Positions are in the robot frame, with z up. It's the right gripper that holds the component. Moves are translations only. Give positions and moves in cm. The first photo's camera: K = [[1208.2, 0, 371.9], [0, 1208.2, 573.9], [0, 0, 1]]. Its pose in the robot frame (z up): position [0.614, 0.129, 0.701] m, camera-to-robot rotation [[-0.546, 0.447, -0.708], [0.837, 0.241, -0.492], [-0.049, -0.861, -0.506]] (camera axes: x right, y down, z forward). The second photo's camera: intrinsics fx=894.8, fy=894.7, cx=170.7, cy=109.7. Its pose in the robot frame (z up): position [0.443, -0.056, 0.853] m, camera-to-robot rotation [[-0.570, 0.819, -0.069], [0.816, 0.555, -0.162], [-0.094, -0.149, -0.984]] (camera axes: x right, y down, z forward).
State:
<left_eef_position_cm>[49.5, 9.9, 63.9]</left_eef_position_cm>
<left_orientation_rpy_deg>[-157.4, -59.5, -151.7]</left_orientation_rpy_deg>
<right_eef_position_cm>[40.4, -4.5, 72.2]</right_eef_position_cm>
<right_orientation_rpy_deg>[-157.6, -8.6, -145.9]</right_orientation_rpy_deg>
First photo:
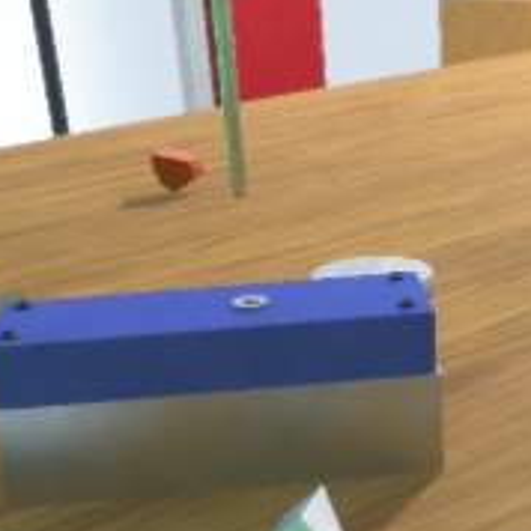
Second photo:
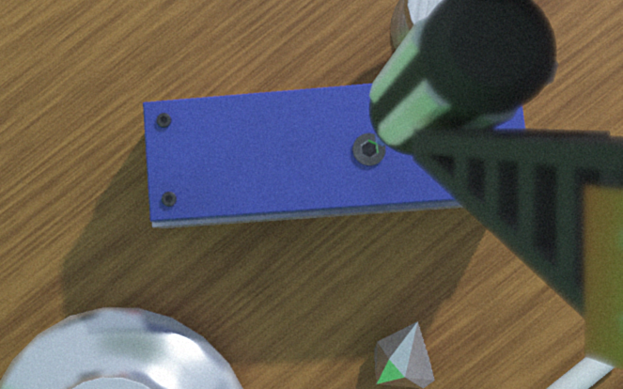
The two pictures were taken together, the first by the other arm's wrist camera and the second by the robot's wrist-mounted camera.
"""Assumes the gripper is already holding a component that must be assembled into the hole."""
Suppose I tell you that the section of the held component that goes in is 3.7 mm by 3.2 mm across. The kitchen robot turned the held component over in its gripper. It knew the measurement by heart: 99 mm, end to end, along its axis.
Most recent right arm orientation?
[-157.6, -8.6, -145.9]
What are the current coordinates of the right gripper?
[40.4, -4.5, 72.2]
